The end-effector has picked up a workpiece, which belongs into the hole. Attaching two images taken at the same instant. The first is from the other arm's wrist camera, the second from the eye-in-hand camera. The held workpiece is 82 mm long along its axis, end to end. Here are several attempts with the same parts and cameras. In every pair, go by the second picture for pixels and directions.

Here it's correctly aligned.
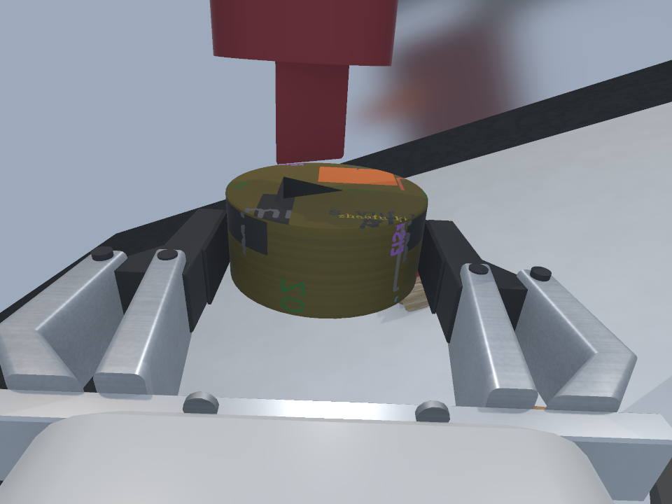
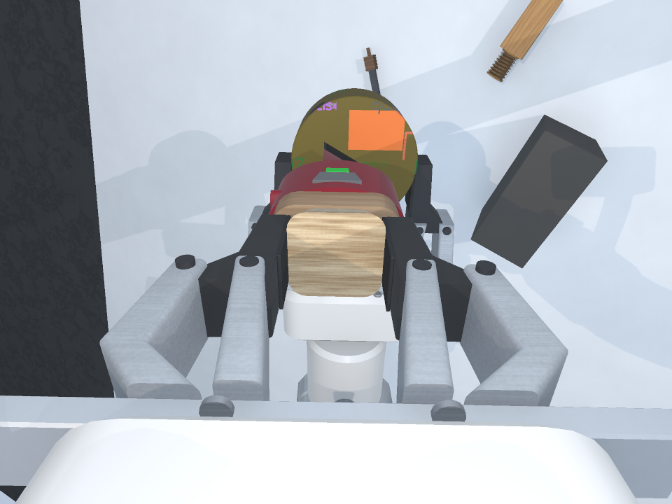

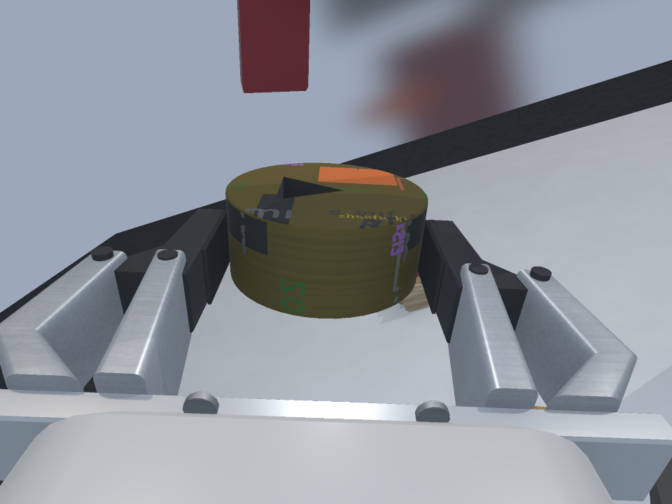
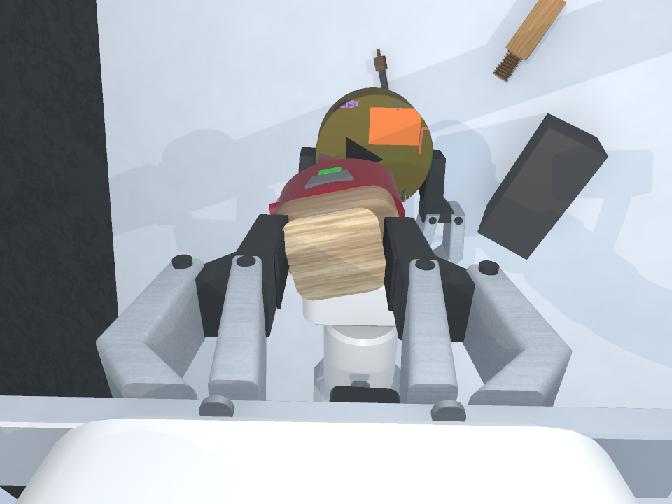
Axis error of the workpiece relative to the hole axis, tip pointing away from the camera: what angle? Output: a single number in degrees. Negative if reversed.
0
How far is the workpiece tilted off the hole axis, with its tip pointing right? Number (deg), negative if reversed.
0
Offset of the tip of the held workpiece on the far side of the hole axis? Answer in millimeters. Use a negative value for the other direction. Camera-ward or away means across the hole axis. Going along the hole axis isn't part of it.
-2.6
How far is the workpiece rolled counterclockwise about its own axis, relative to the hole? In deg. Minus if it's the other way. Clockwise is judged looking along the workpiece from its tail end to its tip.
12
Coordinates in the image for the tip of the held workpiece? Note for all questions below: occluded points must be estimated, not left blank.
(337, 171)
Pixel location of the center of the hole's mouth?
(358, 159)
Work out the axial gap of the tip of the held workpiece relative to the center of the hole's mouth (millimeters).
27.5 mm

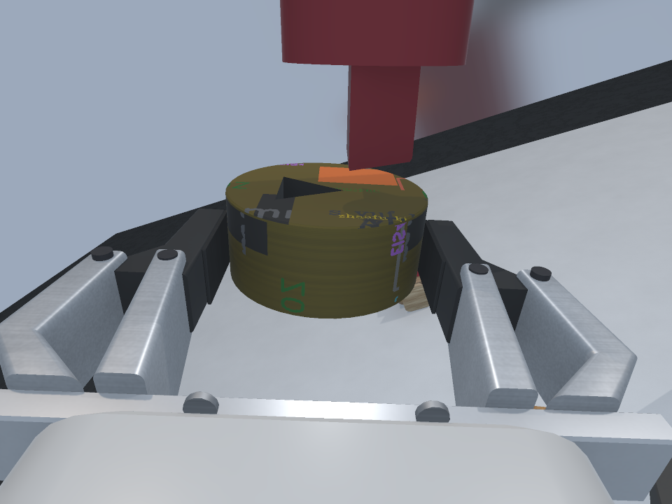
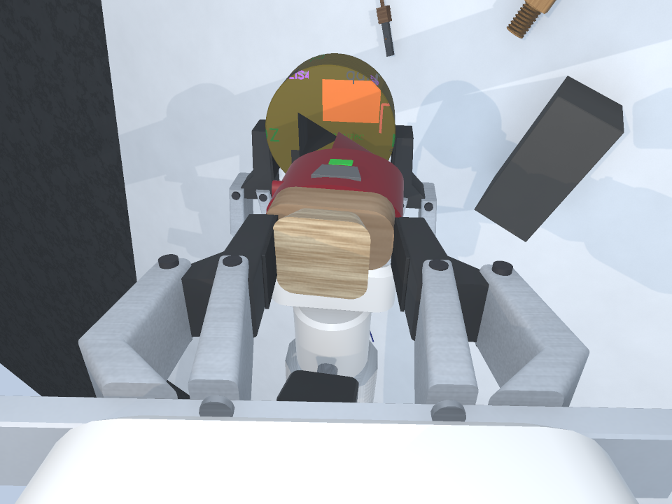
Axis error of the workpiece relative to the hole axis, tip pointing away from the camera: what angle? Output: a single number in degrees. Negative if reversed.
-1
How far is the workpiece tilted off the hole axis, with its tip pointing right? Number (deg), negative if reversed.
2
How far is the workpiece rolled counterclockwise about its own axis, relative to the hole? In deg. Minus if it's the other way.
0
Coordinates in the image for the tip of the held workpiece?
(351, 154)
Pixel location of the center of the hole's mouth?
(312, 136)
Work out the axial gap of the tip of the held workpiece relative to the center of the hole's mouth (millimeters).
10.3 mm

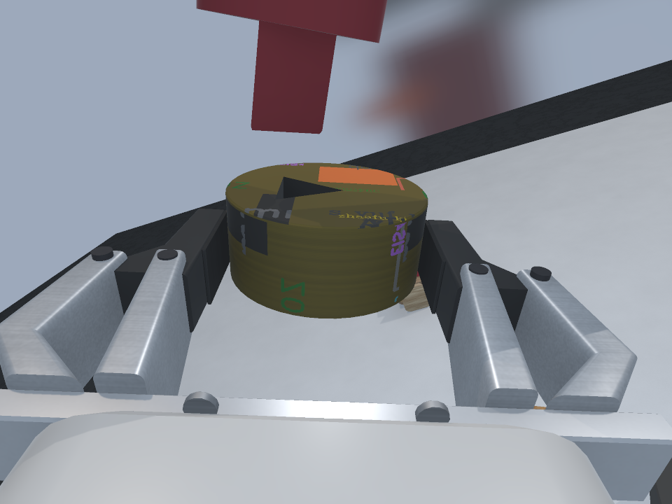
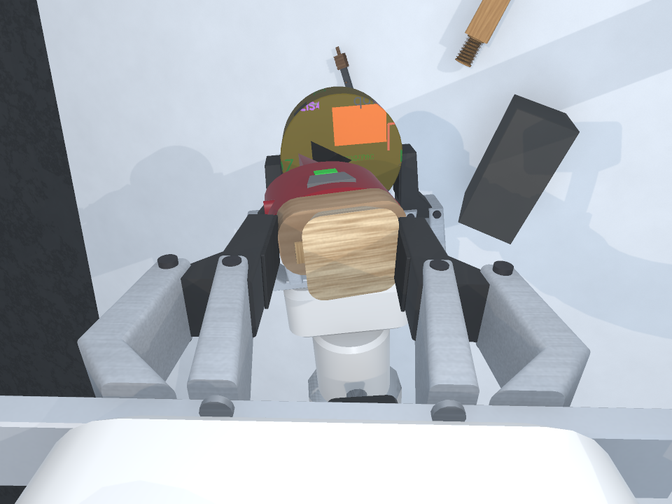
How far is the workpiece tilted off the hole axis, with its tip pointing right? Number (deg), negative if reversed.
-7
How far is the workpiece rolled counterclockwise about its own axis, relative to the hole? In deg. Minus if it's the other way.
0
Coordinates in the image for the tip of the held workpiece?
(313, 174)
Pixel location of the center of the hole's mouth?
(326, 162)
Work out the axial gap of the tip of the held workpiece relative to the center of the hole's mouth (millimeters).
17.8 mm

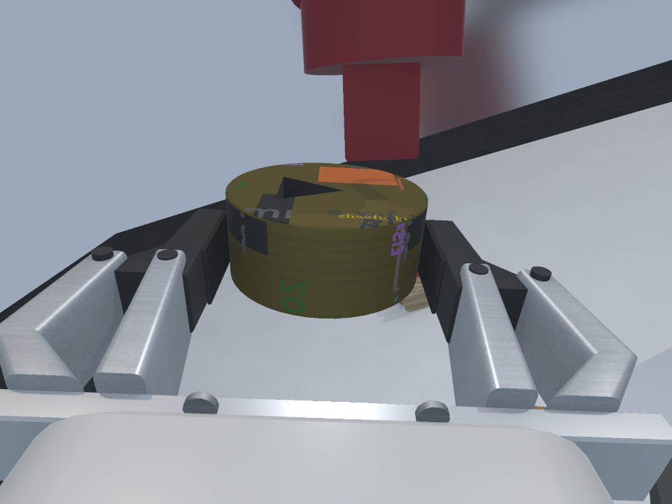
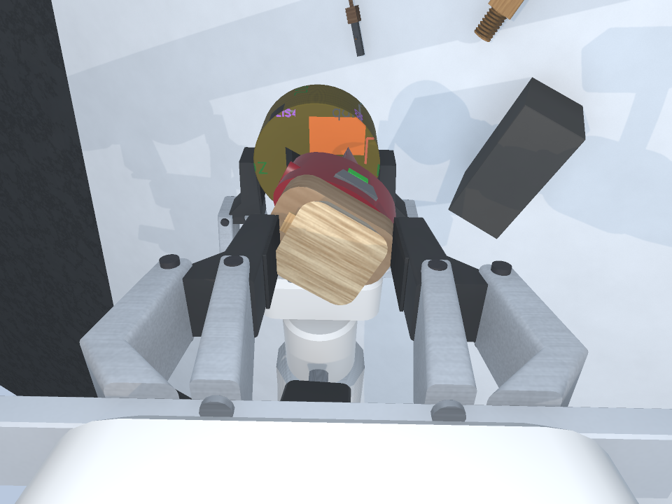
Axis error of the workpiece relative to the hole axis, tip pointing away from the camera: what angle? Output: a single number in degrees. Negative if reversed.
10
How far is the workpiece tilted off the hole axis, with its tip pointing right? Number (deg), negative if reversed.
6
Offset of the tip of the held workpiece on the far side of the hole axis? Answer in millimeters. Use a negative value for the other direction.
-4.9
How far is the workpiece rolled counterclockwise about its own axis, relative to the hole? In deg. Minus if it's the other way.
-28
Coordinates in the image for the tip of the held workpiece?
(348, 172)
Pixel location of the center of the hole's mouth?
(300, 168)
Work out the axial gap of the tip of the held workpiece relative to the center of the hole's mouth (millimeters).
9.5 mm
